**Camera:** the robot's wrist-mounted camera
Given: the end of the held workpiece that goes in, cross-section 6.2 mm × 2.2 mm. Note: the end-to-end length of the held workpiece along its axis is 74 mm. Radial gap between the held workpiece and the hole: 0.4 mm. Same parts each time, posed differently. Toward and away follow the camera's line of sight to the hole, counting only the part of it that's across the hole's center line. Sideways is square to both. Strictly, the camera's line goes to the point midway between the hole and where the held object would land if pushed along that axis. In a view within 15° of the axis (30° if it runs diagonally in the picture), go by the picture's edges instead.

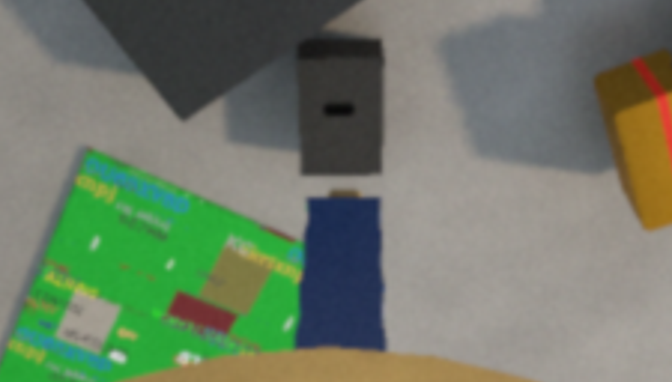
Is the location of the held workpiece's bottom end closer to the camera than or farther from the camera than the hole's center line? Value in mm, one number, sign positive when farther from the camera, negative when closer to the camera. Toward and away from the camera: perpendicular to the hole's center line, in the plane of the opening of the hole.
-3

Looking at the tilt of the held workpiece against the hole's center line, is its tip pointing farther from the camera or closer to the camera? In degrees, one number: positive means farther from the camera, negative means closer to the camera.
0

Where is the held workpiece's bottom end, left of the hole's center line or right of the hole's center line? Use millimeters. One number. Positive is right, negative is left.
0

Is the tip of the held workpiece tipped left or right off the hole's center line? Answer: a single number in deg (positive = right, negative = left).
2

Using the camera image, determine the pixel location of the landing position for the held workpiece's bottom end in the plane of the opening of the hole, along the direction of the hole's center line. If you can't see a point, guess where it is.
[338, 94]

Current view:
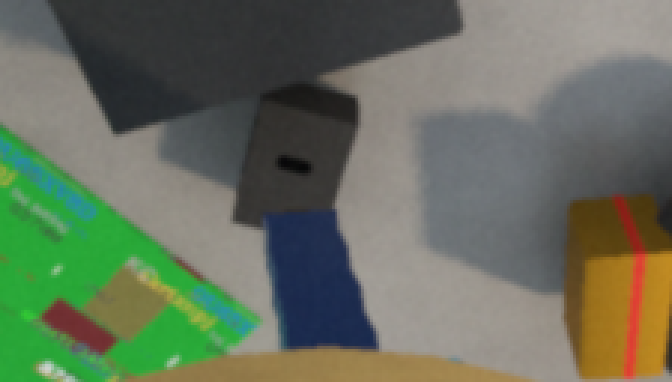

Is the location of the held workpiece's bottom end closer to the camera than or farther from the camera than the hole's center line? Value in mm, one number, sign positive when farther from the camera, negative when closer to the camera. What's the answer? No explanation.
1

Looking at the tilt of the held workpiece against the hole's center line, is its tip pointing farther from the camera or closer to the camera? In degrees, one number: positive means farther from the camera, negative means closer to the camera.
8

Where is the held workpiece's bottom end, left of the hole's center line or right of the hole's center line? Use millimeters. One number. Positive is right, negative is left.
1

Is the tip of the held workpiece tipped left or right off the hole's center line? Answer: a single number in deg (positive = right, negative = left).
-7

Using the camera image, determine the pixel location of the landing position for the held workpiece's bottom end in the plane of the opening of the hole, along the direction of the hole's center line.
[298, 172]

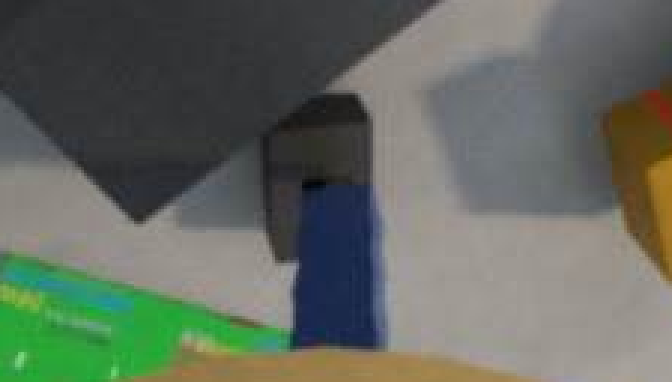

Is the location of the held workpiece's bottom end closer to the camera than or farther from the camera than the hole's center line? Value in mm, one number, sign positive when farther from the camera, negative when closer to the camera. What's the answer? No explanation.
-1

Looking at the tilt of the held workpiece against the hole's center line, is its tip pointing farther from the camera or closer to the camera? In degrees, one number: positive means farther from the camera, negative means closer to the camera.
5

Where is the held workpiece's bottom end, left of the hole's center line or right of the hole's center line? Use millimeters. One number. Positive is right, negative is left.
4

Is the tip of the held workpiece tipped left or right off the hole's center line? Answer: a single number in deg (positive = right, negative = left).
12

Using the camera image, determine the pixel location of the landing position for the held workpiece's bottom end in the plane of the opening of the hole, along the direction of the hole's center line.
[338, 174]

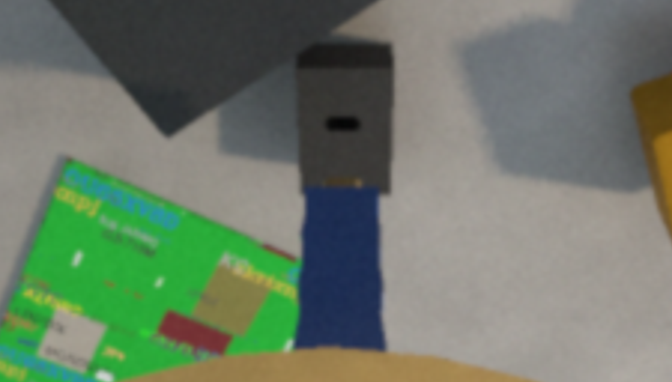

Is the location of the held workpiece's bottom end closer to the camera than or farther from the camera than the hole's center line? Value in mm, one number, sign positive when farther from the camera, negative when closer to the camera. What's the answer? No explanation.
0

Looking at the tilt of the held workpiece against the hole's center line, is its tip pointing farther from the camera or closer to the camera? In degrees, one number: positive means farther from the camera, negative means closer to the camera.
0

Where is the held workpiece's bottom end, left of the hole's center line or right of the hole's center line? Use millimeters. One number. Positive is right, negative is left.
0

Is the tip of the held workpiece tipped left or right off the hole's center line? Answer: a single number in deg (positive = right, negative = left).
0

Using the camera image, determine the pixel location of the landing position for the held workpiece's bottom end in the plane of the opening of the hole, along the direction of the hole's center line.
[342, 124]

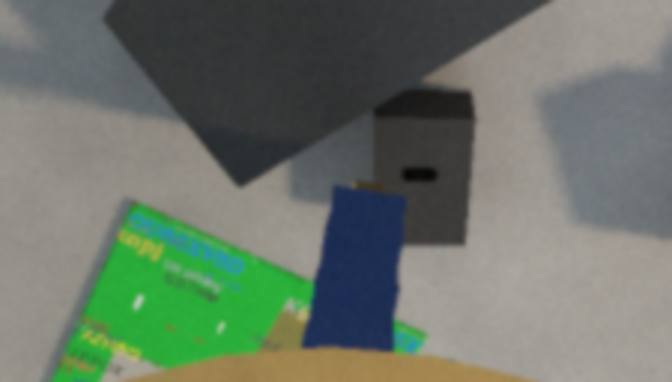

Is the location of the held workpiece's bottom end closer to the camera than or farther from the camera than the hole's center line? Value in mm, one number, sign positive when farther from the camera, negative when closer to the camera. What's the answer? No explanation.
-3

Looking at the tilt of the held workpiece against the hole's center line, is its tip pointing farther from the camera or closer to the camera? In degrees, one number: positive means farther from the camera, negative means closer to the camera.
1

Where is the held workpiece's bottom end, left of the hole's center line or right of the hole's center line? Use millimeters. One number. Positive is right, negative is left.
-9

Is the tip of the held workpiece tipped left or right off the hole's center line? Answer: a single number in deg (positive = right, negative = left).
3

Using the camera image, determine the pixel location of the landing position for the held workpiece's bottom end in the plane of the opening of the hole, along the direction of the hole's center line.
[371, 158]

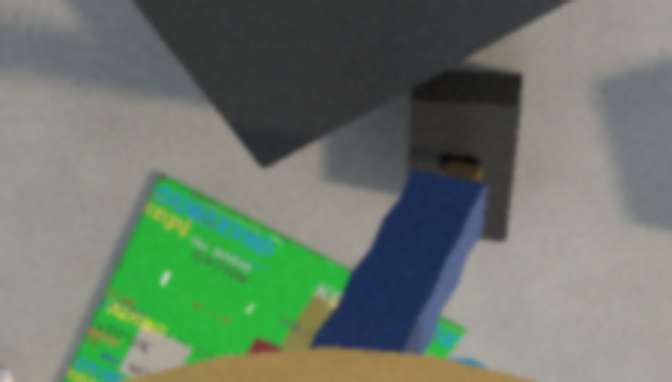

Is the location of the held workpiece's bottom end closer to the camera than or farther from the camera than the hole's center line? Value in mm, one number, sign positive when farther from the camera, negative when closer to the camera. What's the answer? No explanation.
0

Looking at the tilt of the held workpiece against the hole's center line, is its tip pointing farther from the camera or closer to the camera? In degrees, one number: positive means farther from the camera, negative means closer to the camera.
-4

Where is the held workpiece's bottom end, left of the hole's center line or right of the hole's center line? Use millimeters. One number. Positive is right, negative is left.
1

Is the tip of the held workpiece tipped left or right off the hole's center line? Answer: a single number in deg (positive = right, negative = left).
13

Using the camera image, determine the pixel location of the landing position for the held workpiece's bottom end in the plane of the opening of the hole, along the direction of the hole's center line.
[465, 161]

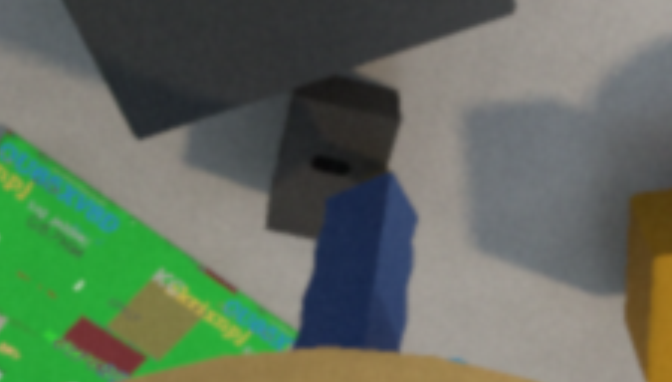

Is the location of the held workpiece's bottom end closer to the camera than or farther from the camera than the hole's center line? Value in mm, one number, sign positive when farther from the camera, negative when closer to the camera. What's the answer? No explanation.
2

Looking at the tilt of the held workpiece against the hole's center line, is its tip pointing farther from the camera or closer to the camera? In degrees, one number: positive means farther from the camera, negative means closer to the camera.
-1

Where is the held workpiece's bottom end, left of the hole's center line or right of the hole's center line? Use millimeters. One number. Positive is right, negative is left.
8

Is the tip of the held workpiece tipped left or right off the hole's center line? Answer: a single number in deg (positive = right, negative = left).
6

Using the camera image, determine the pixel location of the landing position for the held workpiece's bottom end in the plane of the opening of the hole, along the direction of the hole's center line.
[377, 174]

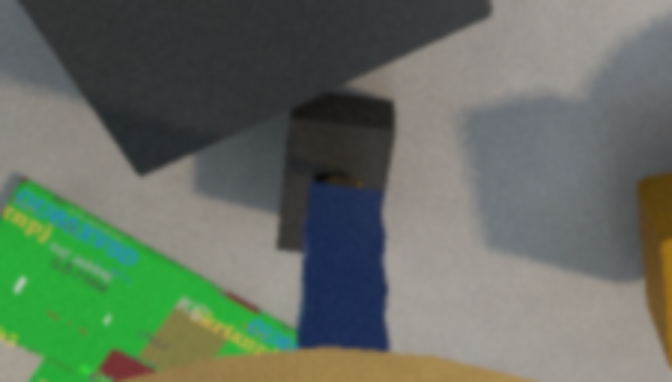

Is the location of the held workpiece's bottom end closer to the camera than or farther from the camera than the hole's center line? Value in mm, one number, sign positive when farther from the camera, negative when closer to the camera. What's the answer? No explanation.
-1

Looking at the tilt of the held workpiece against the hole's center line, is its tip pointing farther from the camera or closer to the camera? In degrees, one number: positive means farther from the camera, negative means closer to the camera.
0

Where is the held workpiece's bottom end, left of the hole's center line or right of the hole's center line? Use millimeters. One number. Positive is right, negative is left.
2

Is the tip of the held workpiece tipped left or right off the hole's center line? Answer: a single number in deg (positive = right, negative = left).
0

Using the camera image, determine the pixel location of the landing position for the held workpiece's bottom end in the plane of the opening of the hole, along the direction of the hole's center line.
[344, 178]
